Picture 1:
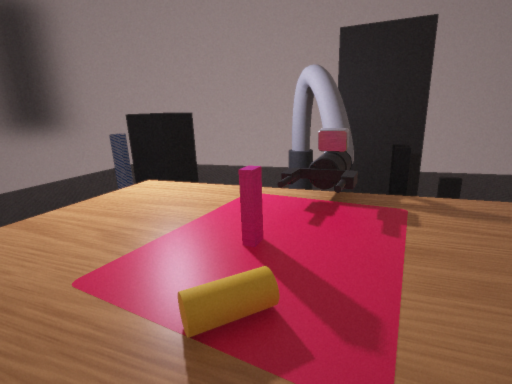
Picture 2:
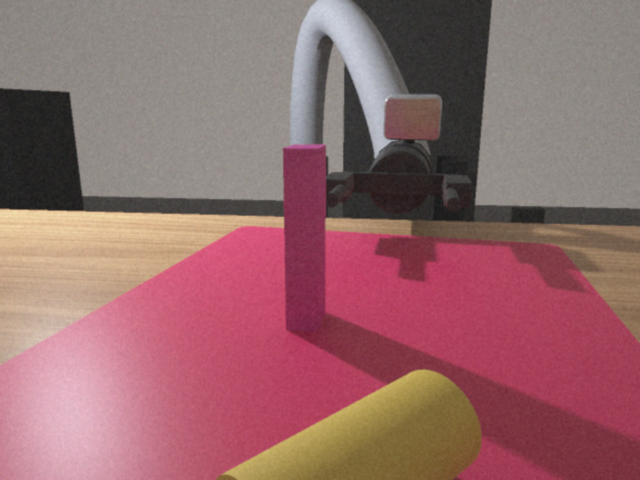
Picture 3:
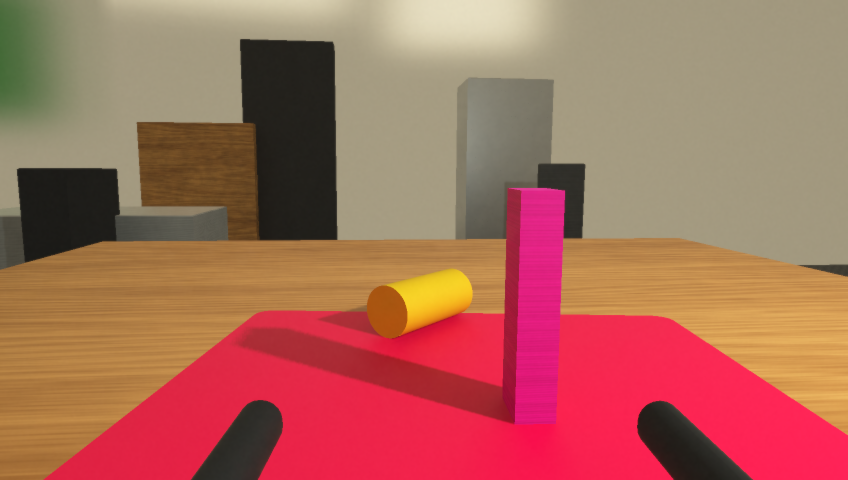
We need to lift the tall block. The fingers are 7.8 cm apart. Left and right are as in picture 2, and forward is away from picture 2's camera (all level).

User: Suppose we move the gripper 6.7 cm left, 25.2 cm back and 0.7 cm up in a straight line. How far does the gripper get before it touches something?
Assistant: About 9.9 cm
